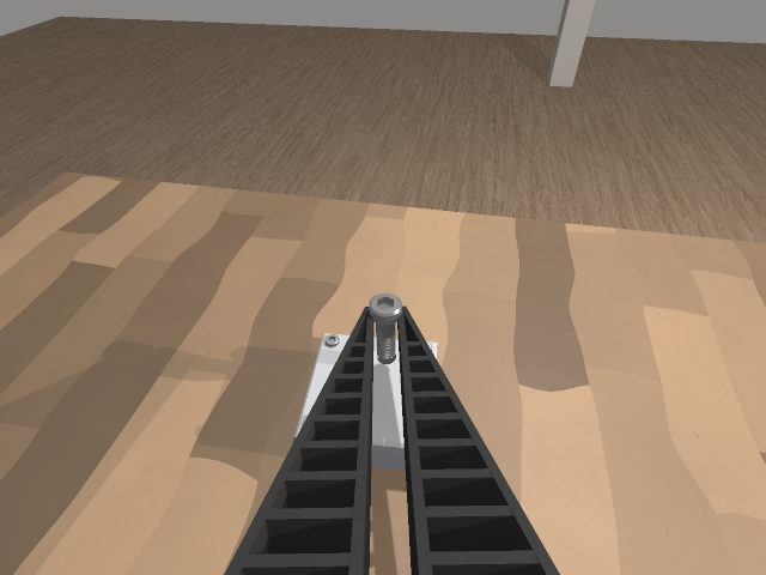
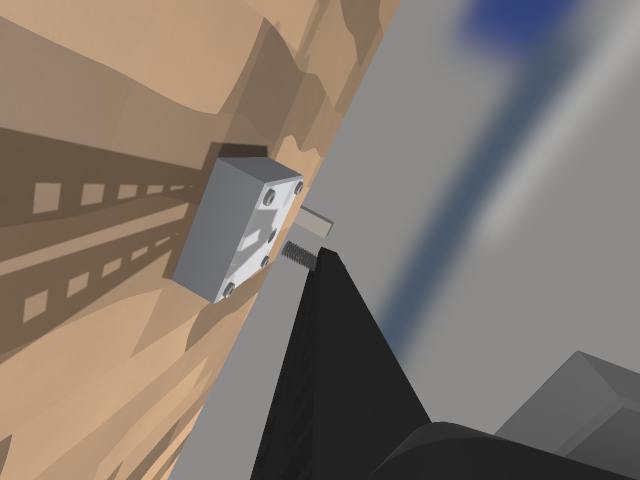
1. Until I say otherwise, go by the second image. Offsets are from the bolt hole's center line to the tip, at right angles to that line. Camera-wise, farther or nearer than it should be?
Nearer
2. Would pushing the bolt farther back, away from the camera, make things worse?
No
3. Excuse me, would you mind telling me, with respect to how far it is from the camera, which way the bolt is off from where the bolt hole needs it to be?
Too near the camera
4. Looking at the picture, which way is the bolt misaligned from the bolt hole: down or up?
Down
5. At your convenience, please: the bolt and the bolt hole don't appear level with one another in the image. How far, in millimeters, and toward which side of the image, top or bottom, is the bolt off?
Toward the bottom, 2.1 mm
